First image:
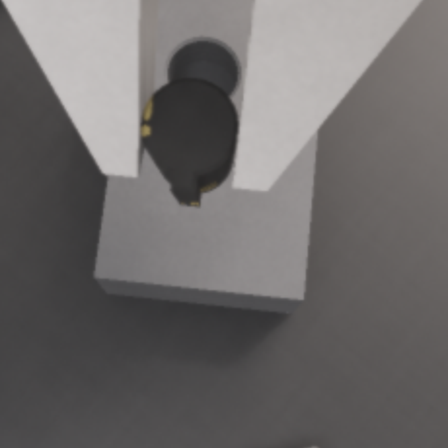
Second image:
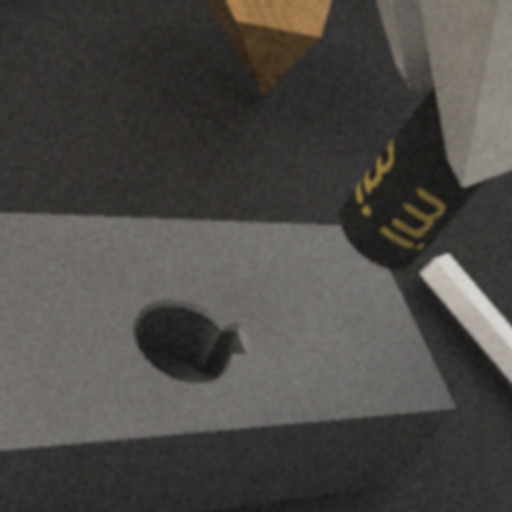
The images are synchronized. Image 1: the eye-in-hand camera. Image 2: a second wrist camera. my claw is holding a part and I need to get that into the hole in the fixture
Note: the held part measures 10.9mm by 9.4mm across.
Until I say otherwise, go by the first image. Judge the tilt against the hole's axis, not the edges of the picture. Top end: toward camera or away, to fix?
away
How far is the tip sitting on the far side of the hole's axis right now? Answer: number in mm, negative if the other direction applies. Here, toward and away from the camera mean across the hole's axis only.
-16
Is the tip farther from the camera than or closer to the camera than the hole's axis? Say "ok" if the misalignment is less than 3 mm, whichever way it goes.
Closer
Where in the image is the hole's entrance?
(202, 72)
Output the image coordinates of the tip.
(195, 156)
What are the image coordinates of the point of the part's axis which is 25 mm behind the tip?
(190, 129)
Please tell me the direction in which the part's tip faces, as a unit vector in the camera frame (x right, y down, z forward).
[0.00, 0.11, 0.99]
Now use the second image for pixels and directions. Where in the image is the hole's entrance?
(186, 341)
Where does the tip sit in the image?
(374, 238)
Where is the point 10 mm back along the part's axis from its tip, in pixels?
(429, 171)
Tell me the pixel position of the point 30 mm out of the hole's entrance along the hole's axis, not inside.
(292, 128)
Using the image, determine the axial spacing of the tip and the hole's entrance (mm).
15 mm
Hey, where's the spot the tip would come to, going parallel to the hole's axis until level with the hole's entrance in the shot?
(317, 329)
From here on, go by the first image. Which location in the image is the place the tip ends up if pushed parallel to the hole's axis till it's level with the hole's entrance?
(197, 185)
